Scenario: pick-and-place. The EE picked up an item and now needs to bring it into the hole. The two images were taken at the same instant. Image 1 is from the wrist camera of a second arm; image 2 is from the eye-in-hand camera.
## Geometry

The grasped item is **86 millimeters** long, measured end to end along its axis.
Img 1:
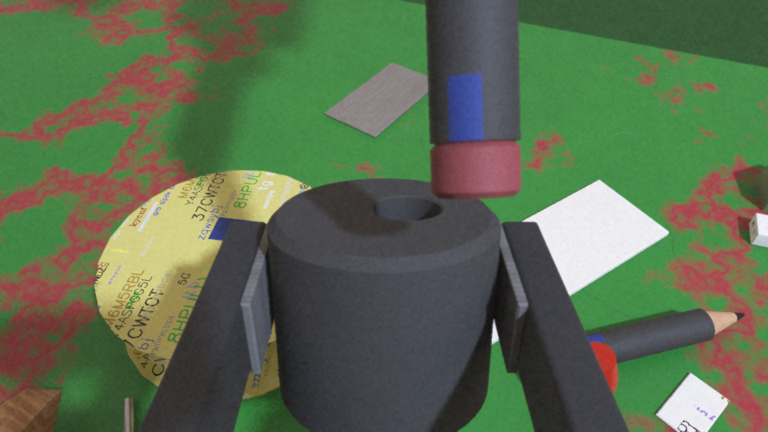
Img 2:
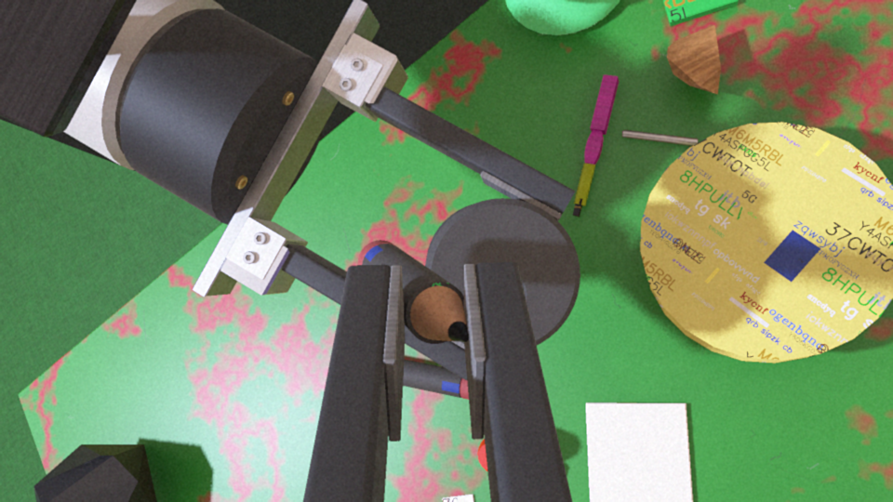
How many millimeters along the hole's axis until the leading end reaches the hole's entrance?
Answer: 17.4 mm
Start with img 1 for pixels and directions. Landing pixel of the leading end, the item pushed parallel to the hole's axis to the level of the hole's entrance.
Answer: [469, 293]
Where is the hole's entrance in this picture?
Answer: [407, 207]
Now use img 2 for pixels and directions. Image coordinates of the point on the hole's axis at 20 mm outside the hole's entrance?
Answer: [508, 302]
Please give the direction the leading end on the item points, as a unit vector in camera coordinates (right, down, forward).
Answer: [-0.29, -0.15, 0.95]
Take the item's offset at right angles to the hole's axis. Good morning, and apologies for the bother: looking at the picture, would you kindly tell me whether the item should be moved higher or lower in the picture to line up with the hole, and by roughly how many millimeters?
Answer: Lower, by 12.5 mm
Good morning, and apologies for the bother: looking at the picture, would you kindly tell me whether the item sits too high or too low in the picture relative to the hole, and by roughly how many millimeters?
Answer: Too high, by 12.5 mm
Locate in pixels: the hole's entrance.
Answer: [501, 294]
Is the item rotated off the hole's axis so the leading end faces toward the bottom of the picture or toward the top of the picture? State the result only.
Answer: Up
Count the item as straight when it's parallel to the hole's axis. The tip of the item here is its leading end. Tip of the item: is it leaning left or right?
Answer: Left.
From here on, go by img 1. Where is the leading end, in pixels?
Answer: [475, 196]
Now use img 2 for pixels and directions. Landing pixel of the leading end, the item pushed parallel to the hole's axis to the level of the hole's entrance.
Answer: [383, 258]
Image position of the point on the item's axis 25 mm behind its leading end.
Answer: [396, 277]
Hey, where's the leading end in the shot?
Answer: [379, 261]
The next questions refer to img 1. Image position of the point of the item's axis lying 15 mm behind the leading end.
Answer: [473, 100]
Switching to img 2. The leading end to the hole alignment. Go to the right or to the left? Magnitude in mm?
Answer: Right, 40.2 mm
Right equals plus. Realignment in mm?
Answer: 40.2 mm
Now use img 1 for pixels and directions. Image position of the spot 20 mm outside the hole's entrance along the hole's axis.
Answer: [408, 123]
